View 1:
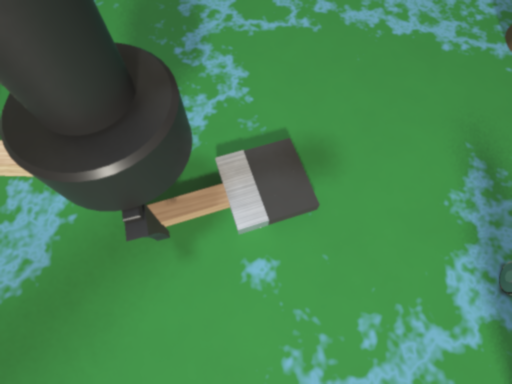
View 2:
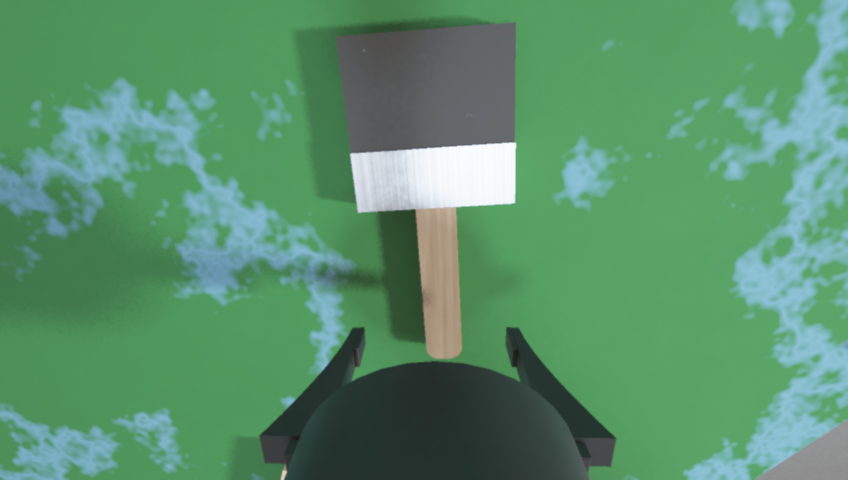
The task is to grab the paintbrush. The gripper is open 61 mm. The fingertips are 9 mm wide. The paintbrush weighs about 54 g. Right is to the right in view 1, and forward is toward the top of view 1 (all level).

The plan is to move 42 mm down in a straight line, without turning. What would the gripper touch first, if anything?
The table
